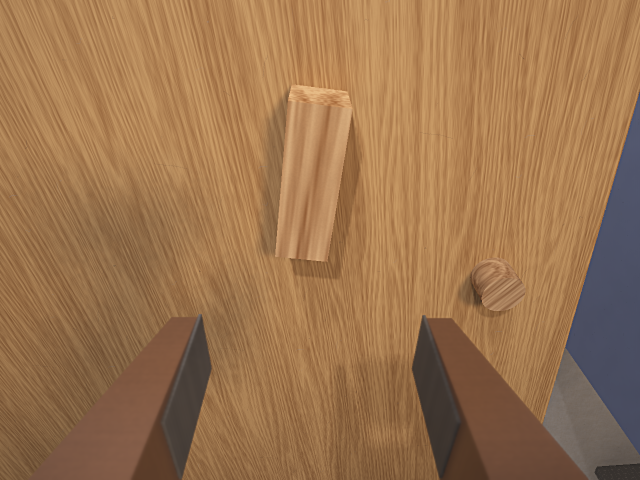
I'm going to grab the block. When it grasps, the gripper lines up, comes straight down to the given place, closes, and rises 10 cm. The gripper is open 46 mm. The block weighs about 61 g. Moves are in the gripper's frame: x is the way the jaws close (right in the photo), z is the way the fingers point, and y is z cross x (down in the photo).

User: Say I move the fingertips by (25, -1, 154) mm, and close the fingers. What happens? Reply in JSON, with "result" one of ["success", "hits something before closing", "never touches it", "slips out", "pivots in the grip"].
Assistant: {"result": "hits something before closing"}
